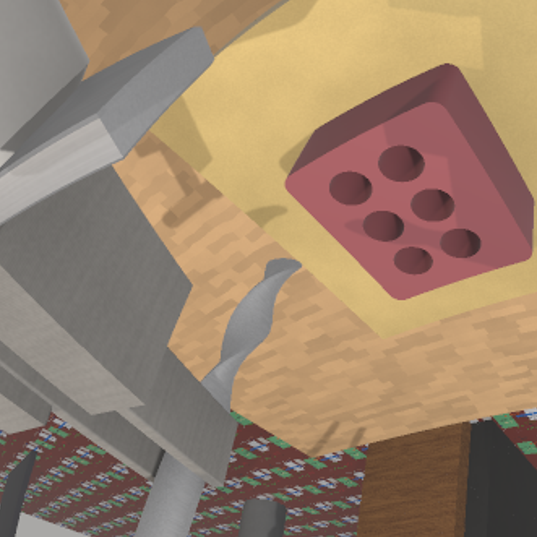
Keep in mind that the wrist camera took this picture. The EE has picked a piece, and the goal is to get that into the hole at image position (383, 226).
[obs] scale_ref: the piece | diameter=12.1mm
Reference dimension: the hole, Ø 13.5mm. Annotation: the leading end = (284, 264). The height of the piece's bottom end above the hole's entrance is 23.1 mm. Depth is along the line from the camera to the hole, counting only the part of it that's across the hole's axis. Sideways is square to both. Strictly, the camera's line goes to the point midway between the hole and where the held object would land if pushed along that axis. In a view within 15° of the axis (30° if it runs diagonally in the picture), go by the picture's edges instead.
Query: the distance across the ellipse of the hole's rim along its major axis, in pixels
42 px
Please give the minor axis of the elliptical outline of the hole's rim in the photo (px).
31 px
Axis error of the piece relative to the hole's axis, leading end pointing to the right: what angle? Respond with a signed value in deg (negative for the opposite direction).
7
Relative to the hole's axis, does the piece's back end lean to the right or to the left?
Left
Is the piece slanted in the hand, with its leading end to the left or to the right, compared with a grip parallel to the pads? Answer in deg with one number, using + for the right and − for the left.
6
